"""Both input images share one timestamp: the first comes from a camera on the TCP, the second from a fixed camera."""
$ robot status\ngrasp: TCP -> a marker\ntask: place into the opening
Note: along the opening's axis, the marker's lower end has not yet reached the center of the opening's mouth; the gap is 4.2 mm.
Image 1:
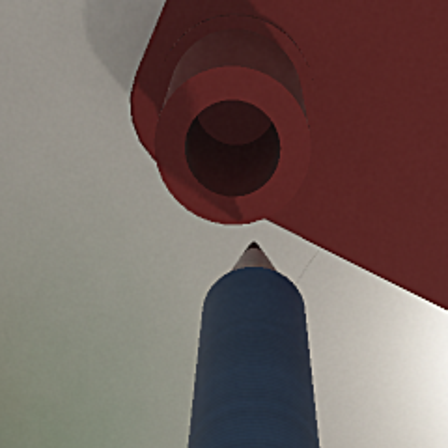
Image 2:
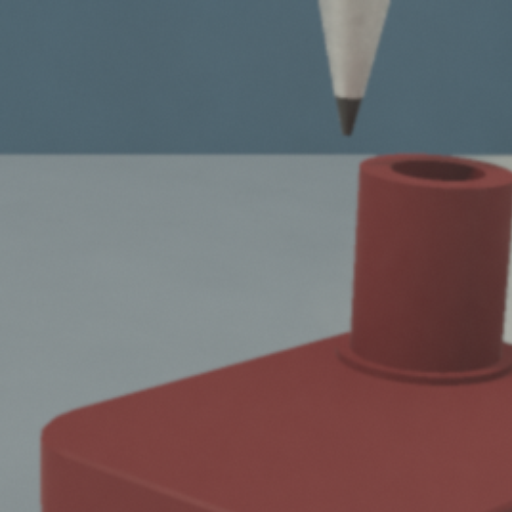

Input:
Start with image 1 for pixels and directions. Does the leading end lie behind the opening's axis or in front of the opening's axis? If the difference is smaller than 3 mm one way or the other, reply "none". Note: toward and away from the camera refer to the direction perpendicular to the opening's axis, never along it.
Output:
behind
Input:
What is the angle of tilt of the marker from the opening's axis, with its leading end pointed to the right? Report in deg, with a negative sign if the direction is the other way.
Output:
0
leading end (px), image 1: (253, 246)
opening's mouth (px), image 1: (232, 149)
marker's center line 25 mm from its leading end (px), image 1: (253, 324)
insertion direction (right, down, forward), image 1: [0.00, -0.58, 0.81]
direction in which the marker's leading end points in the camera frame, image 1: [0.00, -0.58, 0.81]
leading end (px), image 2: (346, 135)
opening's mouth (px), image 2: (438, 170)
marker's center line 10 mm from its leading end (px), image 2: (350, 64)
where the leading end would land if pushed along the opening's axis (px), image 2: (345, 164)
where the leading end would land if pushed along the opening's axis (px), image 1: (253, 235)
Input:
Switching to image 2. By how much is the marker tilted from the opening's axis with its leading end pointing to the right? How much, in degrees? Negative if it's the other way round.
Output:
0
